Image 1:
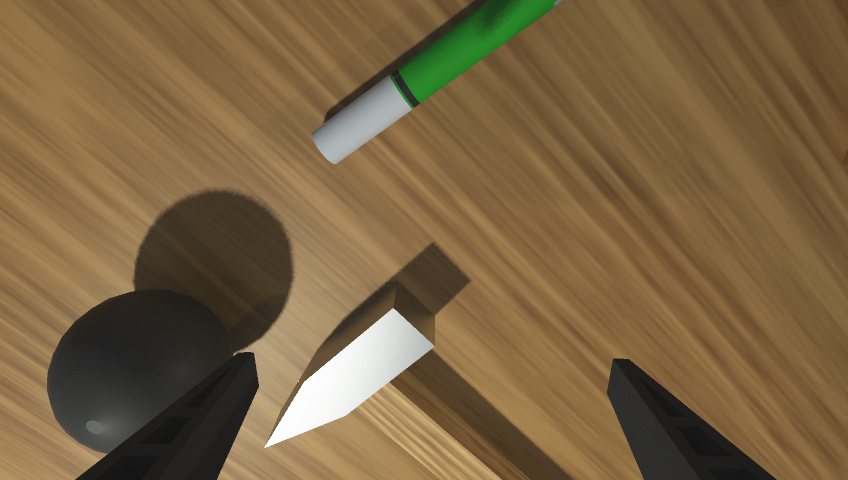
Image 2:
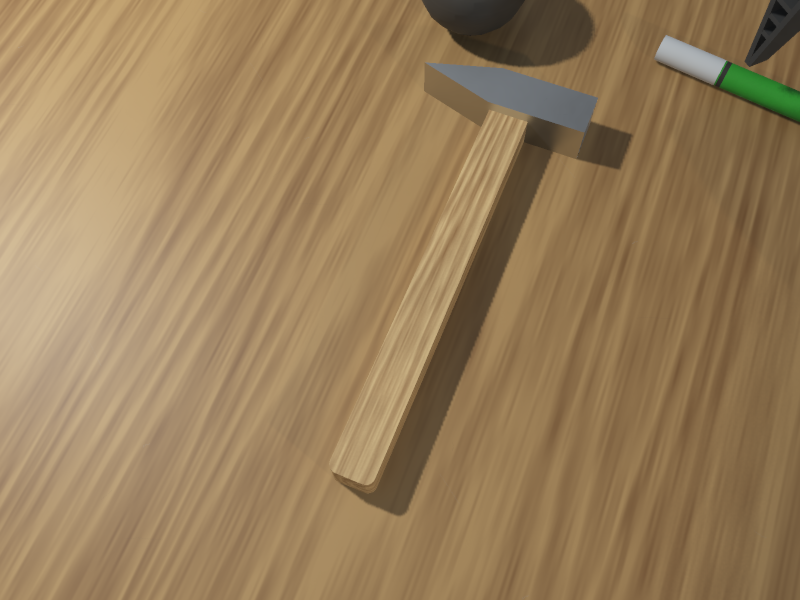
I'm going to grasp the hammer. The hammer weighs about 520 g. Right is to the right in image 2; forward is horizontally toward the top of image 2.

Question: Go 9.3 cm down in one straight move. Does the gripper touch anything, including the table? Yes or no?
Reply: No
